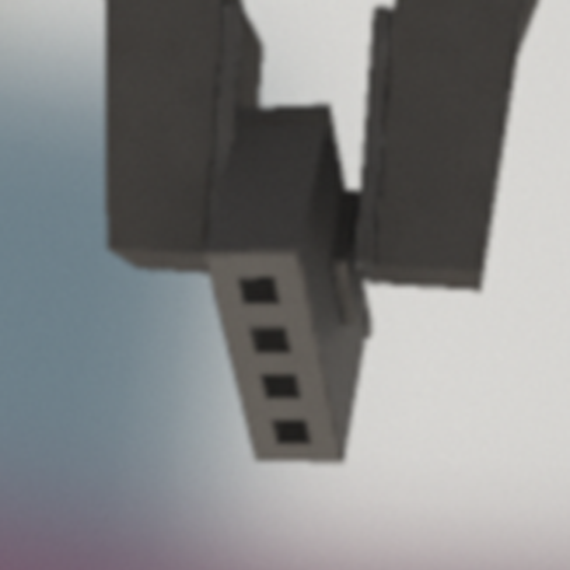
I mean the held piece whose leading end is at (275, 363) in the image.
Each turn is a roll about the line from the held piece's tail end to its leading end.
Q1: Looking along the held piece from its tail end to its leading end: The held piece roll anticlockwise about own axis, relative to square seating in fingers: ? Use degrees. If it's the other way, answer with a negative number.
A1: -8
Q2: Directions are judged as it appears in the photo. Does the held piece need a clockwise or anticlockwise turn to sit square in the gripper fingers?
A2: clockwise
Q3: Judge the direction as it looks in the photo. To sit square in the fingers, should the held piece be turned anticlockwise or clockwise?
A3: clockwise
